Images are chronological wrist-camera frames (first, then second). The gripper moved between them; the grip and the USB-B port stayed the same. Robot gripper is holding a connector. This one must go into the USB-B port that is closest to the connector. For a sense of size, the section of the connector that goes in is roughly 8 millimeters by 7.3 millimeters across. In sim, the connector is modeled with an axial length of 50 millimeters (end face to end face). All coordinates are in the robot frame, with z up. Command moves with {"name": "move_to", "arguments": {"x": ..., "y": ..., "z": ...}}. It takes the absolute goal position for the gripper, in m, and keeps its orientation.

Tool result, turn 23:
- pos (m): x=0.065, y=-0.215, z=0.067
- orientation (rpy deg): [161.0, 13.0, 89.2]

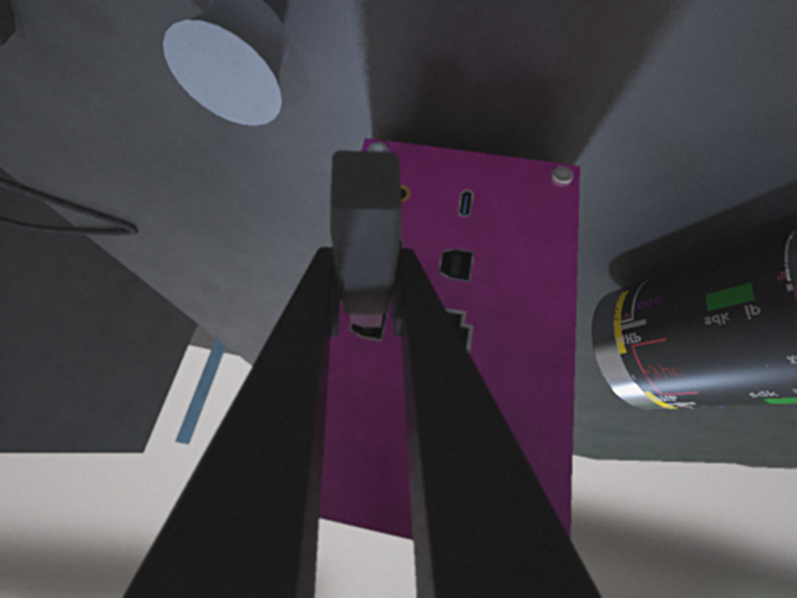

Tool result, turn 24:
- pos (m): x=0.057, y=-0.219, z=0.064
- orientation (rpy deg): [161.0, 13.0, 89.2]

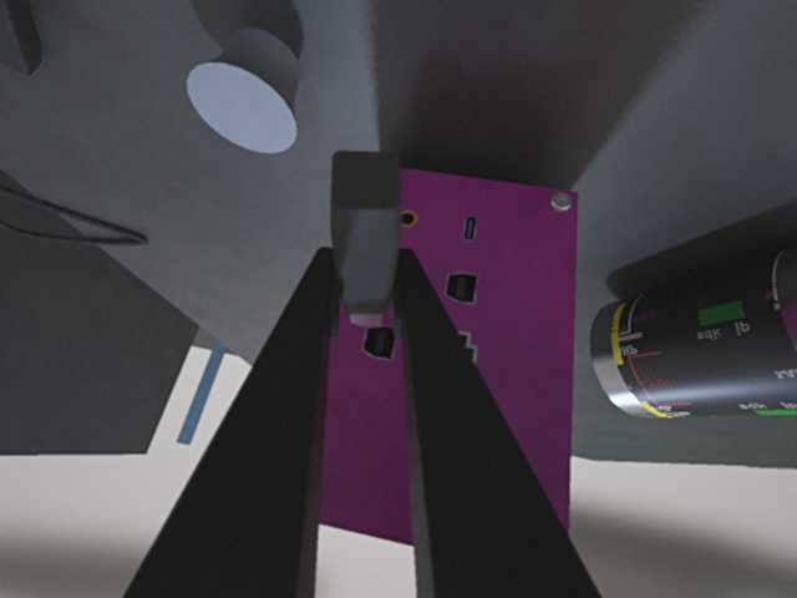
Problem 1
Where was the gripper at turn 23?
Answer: x=0.065, y=-0.215, z=0.067
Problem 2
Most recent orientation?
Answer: [161.0, 13.0, 89.2]
